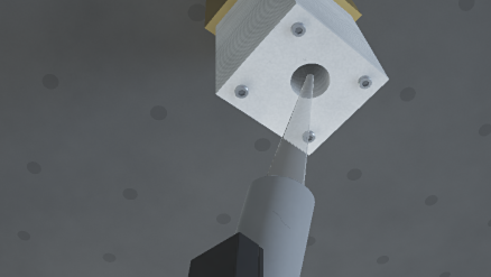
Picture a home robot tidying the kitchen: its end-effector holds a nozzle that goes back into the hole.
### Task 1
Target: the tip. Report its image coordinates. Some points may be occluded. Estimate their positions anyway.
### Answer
(310, 76)
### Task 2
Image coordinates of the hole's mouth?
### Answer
(310, 81)
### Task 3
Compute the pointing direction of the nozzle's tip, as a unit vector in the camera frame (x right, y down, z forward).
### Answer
[0.22, -0.81, 0.55]
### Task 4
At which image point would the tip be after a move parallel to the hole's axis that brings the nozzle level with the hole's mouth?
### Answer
(305, 62)
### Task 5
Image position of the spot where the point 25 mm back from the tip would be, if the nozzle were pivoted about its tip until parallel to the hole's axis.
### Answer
(326, 125)
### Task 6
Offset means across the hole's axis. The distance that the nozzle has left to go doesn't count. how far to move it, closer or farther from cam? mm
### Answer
farther, 6.6 mm
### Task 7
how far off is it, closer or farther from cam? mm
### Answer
closer, 6.6 mm
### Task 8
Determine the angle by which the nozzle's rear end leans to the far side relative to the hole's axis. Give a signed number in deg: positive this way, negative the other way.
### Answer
8
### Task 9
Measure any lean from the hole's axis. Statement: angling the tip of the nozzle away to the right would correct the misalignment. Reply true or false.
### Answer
false
